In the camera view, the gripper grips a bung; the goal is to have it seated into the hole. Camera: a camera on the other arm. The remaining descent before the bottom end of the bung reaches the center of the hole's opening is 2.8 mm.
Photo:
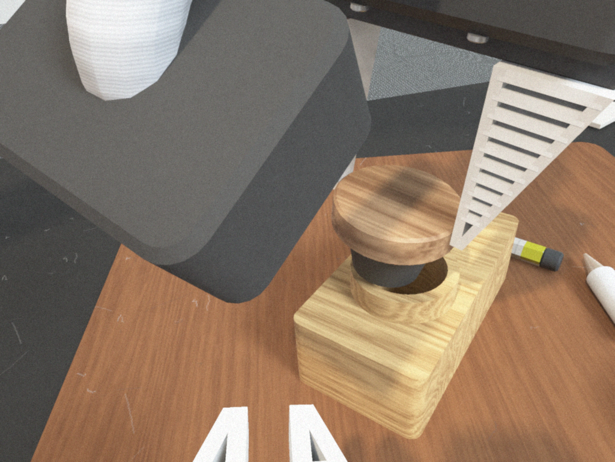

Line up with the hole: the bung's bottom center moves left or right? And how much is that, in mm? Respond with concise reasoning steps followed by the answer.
Bottom at x=385, y=263, hole at x=404, y=265
Gap along the axis ≈ 2.8 mm
Pushed straight in, it lands at x=385, y=268
Its miss has a component of 18.3 px left
Scale that way ≈ 2.6 px/mm
Offset = 18.3 / 2.6 = 7.0 mm
So: Right, 7.0 mm
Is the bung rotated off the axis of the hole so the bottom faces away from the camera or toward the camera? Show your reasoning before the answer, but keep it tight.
If it were straight, the bung would be seen about 51° from end-on
It's seen about 48° from end-on
Its upper end leans 51 - 48 = 3° toward the camera, so its bottom points away from the camera
So: Away
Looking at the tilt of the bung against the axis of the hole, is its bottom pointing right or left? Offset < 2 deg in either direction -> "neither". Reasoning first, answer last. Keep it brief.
Bottom at x=385, y=263
30 mm back along its center line: x=398, y=199
If it were straight, that would be at x=389, y=197
The difference has a component of 9.4 px right
At about 2.9 px/mm, that's 9.4 / 2.9 = 3.2 mm
Its upper end leans asin(3.2 / 30) = 6° that way, so its bottom points left
So: Left
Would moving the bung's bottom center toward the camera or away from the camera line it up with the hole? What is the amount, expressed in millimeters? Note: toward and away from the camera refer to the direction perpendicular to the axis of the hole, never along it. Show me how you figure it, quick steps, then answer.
Bottom at x=385, y=263, hole at x=404, y=265
Gap along the axis ≈ 2.8 mm
Pushed straight in, it lands at x=385, y=268
Its miss has a component of 4.9 px toward the camera
Scale that way ≈ 1.64 px/mm
Offset = 4.9 / 1.64 = 3.0 mm
So: Away, 3.0 mm
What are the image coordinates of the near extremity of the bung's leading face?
x=383, y=286
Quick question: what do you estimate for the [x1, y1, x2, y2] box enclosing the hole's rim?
[361, 240, 447, 294]
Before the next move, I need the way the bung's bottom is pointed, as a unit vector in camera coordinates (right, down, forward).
[-0.05, 0.77, 0.63]
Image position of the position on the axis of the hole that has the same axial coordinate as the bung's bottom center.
x=404, y=259
